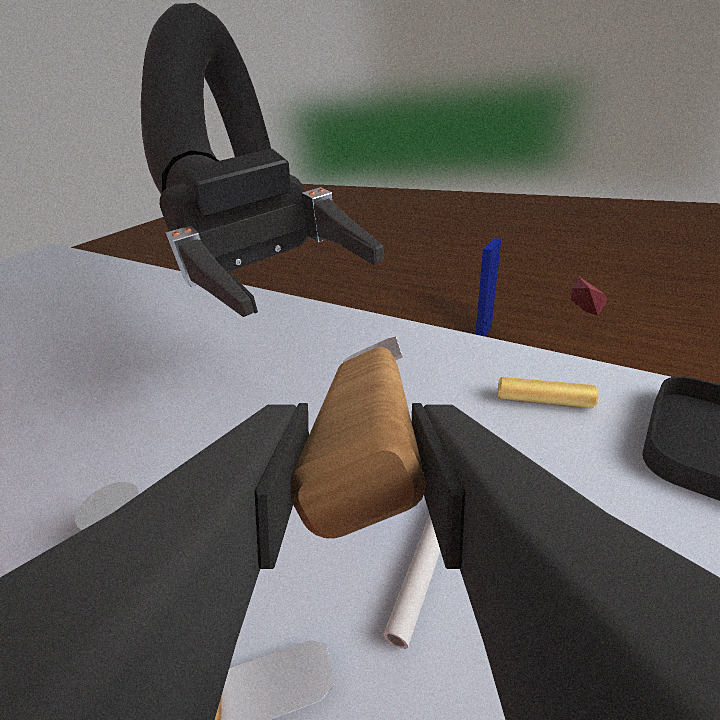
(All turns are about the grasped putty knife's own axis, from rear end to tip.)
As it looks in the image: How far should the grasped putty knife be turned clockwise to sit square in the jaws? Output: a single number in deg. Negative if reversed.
25
